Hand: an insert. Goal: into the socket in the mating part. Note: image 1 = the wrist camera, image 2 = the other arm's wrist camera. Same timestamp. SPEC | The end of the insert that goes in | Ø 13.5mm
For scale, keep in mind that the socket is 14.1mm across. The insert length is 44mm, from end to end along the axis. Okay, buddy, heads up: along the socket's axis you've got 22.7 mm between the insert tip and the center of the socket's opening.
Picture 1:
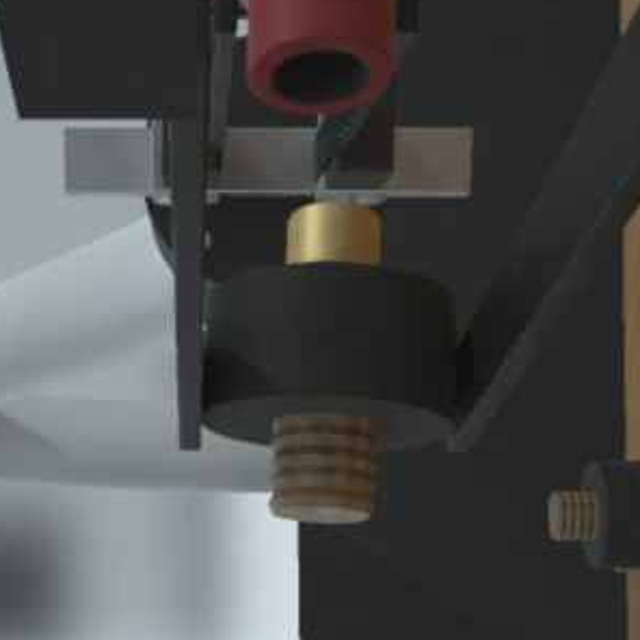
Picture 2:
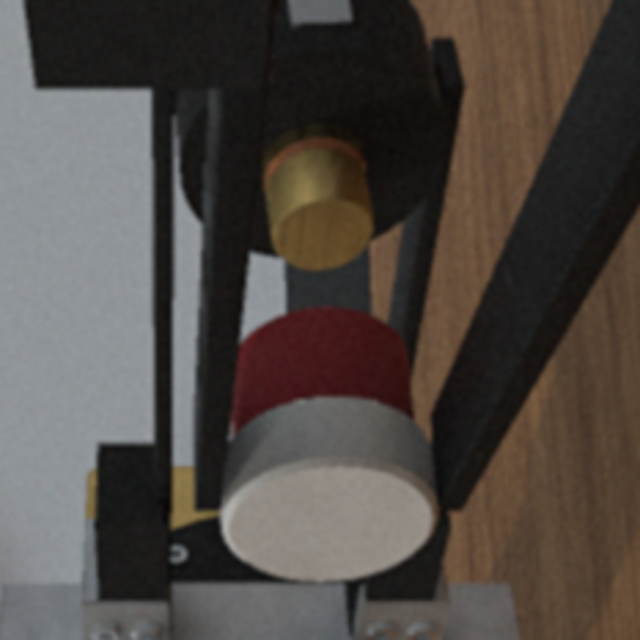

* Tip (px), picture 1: (334,220)
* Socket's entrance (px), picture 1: (320,78)
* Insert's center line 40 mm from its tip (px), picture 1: (321,486)
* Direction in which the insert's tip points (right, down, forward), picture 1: [0.06, -0.99, 0.11]
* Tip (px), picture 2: (323,235)
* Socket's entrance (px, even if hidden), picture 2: (318,366)
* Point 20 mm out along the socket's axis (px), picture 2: (310,247)
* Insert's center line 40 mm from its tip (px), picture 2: (293,31)
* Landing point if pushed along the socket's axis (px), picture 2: (333,368)
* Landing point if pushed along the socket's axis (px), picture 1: (332,77)
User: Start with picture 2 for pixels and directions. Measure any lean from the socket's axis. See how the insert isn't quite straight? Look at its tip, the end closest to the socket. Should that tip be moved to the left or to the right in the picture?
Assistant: Left
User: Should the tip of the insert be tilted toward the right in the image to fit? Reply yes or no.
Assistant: no
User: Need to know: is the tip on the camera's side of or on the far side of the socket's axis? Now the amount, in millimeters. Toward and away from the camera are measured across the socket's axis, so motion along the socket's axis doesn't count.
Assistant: Far side, 1 mm
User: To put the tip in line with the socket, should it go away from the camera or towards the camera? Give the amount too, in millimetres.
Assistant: Towards, 1 mm
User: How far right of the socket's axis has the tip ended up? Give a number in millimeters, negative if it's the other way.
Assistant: 2
